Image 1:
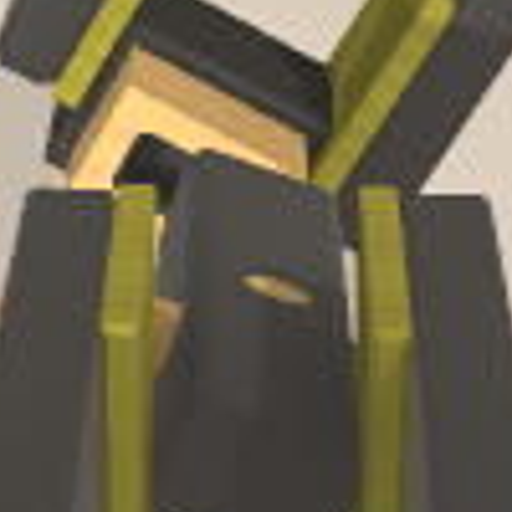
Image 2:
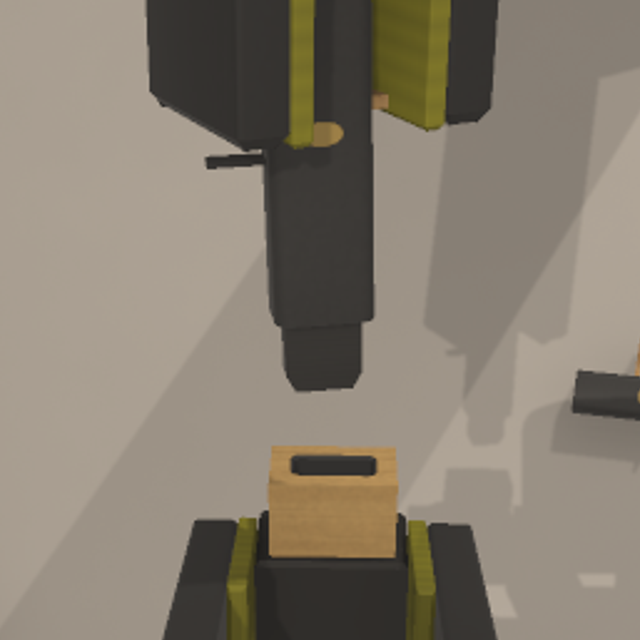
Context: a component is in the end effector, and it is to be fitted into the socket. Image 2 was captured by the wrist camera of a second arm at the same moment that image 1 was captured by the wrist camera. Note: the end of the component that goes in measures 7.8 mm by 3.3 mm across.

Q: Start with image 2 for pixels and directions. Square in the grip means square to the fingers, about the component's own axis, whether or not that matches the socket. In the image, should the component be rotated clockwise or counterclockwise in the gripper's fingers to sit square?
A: counterclockwise
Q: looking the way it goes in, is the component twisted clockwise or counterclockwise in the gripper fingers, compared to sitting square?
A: clockwise
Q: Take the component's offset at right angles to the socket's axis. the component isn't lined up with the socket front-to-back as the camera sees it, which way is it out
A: forward, toward the camera
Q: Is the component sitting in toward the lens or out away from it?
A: in
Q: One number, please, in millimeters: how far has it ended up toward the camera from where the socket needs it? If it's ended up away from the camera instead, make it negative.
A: +6.6 mm
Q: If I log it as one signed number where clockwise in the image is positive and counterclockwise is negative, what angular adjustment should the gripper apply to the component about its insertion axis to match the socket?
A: 9°
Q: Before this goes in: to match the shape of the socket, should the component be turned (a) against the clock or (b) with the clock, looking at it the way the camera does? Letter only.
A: b
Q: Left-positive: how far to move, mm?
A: -1.2 mm
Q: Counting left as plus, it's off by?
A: 1.2 mm
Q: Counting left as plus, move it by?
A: -1.2 mm
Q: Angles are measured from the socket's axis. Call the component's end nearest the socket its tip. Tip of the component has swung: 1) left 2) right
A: 2
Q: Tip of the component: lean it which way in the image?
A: Left
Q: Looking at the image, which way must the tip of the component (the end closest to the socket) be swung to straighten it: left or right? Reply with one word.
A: left
